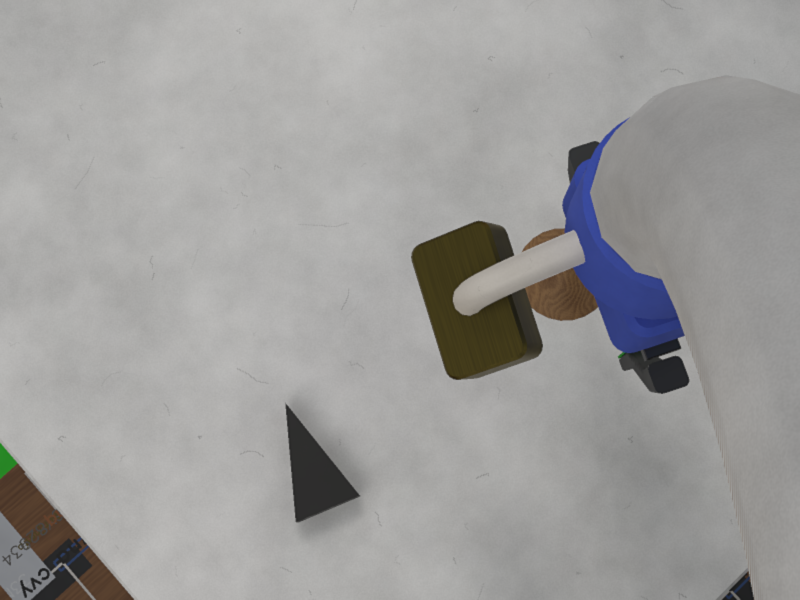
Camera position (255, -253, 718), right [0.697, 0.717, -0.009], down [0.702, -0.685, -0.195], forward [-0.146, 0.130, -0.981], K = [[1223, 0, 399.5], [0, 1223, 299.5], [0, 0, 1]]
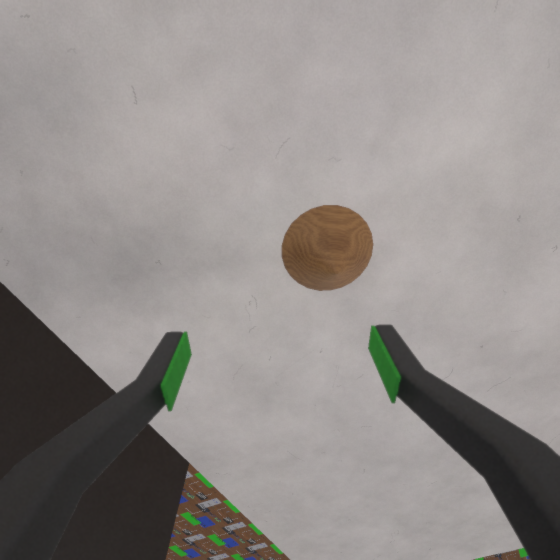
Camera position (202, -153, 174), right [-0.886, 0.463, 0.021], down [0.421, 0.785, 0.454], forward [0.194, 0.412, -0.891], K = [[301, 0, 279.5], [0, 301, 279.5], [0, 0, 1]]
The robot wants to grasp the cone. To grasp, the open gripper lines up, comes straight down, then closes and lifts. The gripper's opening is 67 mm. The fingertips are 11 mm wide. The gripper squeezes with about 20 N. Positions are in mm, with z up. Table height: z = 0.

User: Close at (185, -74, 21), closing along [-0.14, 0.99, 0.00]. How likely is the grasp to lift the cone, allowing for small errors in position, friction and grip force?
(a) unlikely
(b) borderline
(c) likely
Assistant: a
